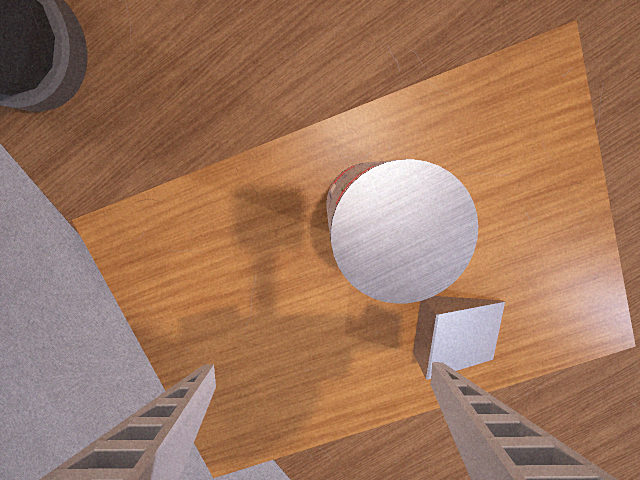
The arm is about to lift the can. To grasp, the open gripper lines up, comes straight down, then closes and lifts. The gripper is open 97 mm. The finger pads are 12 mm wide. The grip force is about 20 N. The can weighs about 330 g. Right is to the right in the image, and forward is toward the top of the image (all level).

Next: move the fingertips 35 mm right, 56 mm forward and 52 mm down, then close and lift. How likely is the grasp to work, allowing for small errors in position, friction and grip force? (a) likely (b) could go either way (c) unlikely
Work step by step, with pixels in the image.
Open fingertips: (298, 230) and (470, 228)
Their height above the table: 84 mm
Way in: clear.
The fingers overlap it by 38 mm from their tips.
Width at the pads: 65 mm
Once gripped, the pads press on it head-on.
Weight: about 330 g
Center of mass: (380, 215), 5 mm horizontally from the middle of where it's gripped
The pads can hold that.
Answer: a
